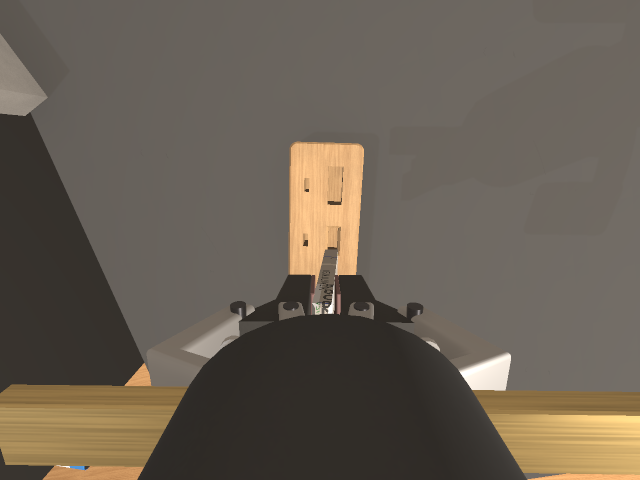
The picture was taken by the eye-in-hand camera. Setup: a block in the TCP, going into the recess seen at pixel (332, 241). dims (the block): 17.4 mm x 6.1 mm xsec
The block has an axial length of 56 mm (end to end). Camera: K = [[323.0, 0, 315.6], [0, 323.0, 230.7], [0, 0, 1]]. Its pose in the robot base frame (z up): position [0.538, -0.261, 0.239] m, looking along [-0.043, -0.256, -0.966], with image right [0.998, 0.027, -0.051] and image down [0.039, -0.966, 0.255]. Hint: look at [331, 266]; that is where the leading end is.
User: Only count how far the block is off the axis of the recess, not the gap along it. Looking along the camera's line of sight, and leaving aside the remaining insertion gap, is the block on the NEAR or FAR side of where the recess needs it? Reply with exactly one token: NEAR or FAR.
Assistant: NEAR
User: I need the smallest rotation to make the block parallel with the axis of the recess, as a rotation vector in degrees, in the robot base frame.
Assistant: [0, 3, 0]
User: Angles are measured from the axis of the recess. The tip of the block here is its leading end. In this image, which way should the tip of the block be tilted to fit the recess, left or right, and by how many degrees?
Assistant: Left, 3 degrees
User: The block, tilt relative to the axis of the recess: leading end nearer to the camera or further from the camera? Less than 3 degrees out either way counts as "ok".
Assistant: ok
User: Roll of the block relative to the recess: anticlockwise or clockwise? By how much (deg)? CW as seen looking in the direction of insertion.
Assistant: Anticlockwise, 2 degrees
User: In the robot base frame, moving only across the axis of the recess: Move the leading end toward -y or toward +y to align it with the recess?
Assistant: -y
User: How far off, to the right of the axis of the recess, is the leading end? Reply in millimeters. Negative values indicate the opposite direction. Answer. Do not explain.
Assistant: -1
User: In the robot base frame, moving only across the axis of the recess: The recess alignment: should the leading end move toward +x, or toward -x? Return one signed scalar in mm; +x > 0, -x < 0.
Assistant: 1
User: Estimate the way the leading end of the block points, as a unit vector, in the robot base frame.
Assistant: [0.05, 0.00, -1.00]
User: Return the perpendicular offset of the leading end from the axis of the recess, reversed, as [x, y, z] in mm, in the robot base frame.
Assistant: [0.9, -7.8, 0.0]
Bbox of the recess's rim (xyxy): [327, 228, 338, 253]
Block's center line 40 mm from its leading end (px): [325, 305]
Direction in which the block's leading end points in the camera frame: [0.10, -0.26, 0.96]
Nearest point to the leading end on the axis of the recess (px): [332, 281]
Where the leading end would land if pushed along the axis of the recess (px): [331, 230]
